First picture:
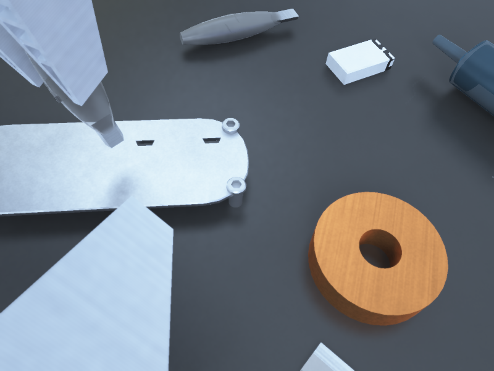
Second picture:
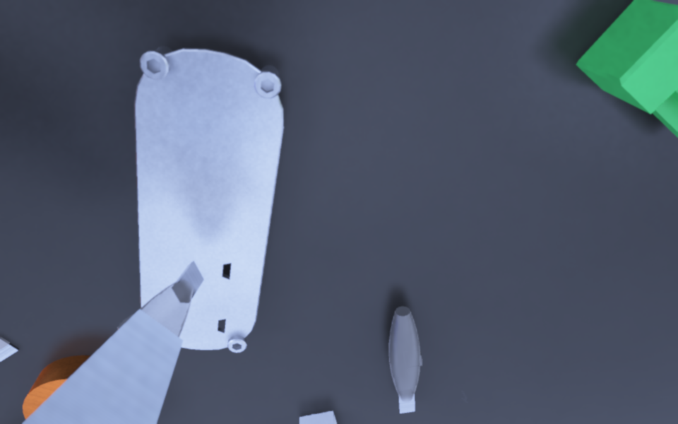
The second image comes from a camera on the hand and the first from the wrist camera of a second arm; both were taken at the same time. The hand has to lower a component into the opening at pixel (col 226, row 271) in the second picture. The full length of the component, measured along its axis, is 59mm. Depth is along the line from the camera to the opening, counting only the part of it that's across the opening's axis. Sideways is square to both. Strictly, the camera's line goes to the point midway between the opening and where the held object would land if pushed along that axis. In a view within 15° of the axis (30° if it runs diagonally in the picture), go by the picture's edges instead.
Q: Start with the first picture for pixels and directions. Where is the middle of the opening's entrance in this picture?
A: [145, 143]

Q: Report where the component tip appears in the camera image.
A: [116, 142]

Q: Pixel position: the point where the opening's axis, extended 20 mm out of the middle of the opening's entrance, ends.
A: [135, 104]

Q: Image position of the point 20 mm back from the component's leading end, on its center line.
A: [92, 107]

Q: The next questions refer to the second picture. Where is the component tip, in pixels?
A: [195, 271]

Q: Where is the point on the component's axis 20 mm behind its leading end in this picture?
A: [168, 310]

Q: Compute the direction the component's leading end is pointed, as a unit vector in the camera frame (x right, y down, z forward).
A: [0.05, -0.38, 0.92]

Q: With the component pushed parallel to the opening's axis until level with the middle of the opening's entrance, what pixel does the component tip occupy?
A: [202, 249]

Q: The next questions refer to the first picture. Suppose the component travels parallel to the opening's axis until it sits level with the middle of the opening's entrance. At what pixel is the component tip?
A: [122, 161]

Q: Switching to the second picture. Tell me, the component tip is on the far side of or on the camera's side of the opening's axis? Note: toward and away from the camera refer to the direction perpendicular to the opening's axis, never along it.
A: camera's side

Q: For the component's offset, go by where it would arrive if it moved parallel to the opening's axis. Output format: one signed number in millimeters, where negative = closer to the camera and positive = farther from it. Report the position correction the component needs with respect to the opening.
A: 6

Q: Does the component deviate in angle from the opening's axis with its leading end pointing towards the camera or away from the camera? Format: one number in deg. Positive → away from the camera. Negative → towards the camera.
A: +5.7

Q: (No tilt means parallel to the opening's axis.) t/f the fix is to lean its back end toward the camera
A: false

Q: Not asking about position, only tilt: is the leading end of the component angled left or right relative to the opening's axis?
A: right

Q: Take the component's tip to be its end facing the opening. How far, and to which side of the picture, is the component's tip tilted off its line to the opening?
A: 10.0° to the right

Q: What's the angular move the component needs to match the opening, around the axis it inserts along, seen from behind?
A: 31.5 degrees clockwise

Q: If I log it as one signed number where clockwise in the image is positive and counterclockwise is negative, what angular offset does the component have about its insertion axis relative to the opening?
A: -31.5°

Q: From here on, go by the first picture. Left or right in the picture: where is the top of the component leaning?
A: Left

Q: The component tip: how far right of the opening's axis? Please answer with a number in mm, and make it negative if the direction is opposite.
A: -9
